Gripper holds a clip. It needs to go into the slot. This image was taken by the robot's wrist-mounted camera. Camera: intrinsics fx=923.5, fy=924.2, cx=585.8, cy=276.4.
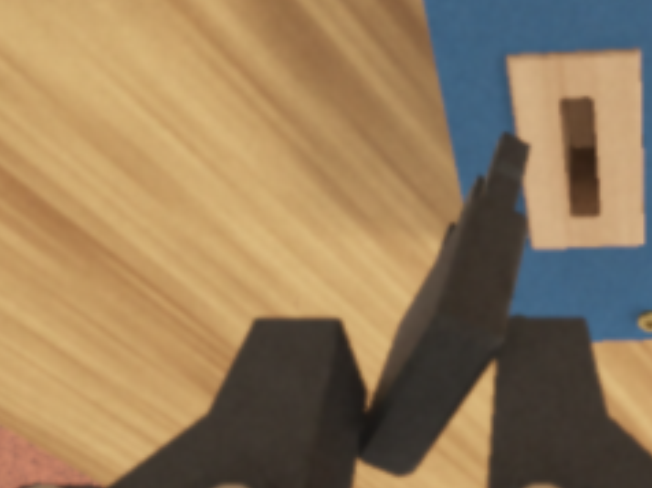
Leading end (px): x=487, y=189
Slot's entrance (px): x=581, y=160
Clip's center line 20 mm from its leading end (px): x=457, y=287
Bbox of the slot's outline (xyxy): [557, 96, 601, 218]
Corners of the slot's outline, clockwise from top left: x=557, y=97, x=594, y=96, x=601, y=217, x=569, y=218
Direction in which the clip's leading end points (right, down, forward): [0.08, -0.63, 0.78]
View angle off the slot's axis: 37°
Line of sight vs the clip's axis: 35°
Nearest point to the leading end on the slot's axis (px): x=580, y=209
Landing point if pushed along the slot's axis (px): x=493, y=141
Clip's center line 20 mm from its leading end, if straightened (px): x=472, y=300

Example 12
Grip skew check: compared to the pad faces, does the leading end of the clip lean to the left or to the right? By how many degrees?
Right, 5°

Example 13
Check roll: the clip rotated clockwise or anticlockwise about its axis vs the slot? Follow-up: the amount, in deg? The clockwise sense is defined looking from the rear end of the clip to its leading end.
Clockwise, 32°

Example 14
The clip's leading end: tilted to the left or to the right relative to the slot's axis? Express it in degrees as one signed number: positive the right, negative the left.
5

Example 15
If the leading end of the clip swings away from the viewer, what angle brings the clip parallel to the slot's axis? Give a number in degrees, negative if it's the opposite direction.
-5

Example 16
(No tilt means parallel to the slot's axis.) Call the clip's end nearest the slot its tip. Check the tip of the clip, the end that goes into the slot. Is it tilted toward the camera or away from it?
Away from it

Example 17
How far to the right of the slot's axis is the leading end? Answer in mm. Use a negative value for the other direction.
-12

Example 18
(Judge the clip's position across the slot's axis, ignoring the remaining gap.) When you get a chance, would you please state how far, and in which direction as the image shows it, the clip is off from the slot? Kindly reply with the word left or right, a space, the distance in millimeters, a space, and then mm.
left 12 mm

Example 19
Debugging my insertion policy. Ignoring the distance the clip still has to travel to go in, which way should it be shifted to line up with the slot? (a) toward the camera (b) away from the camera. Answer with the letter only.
b

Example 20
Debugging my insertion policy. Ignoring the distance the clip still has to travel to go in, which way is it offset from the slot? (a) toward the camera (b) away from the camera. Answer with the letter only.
a

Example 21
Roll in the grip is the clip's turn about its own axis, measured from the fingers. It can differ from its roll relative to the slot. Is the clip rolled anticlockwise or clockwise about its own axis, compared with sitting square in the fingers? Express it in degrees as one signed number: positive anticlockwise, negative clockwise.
-29
